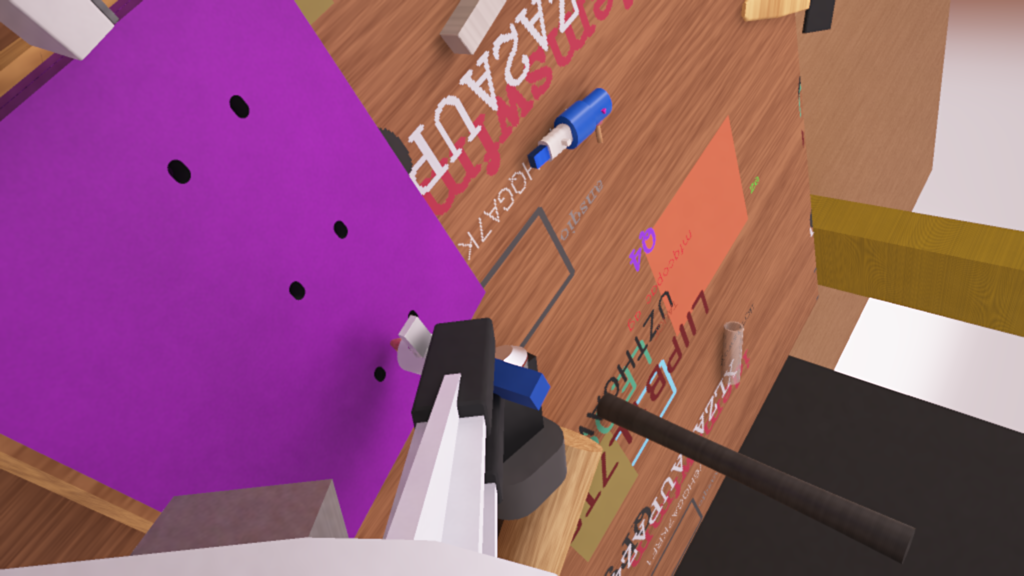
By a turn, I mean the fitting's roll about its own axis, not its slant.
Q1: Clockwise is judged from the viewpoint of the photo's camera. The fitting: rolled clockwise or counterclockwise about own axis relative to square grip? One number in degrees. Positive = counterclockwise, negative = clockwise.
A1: 32

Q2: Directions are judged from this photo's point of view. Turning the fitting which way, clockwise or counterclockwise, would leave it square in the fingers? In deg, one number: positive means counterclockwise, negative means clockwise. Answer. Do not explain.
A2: -32

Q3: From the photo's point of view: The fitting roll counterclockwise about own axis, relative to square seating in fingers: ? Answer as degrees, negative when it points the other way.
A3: 32

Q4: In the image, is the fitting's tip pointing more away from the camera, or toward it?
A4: Away
